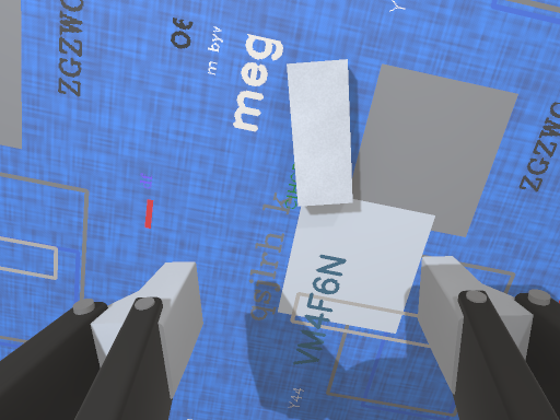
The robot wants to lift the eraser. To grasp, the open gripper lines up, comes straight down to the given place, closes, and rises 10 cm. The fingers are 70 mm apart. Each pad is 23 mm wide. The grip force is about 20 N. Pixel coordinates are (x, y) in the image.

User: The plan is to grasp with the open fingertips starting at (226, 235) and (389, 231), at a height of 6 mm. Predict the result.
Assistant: The fingers miss it, and close on air.
